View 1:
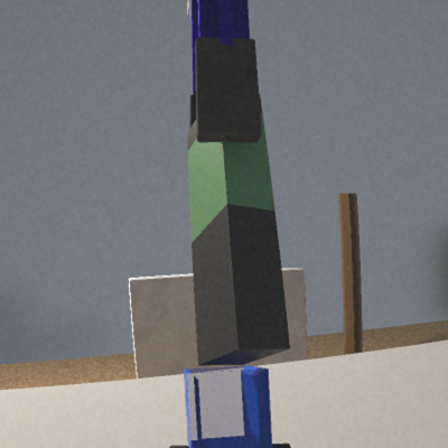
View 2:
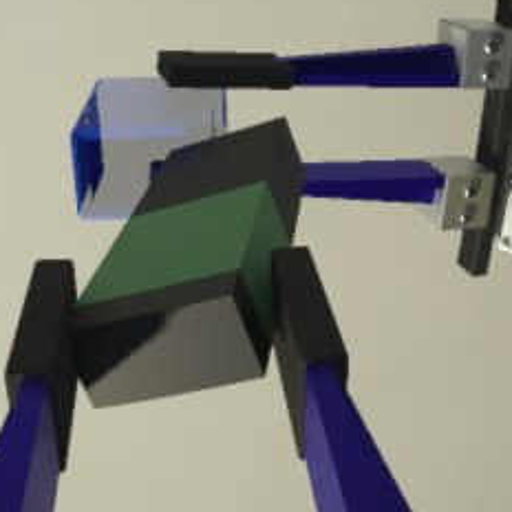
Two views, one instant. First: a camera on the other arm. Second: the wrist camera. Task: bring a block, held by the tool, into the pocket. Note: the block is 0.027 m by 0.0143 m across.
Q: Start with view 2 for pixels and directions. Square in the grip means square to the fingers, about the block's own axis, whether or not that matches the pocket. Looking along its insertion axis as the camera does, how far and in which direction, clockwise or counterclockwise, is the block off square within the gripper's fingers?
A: It's 18° counterclockwise off square in the fingers.
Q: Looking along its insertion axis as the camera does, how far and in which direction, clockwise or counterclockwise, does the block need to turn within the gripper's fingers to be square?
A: It needs to turn 18° clockwise in the fingers.
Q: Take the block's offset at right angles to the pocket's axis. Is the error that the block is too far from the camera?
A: No
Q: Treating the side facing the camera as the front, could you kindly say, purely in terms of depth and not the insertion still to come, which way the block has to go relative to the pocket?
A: Toward the back
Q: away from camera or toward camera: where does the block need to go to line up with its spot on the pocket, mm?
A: away from camera, 5.8 mm
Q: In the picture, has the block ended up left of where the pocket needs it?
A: No
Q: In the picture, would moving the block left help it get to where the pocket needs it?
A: Yes
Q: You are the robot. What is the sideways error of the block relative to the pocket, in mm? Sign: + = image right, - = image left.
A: +19.4 mm
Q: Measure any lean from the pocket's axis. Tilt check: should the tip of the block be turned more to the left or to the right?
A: left
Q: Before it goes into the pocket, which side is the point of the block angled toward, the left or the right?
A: It's angled toward the right.
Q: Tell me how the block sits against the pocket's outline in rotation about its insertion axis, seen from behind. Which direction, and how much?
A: Counterclockwise, 17 degrees
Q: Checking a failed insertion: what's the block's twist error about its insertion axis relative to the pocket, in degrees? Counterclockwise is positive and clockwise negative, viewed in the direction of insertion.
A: 17°
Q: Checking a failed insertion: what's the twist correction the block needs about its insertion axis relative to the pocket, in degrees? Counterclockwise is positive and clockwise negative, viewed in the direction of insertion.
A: -17°
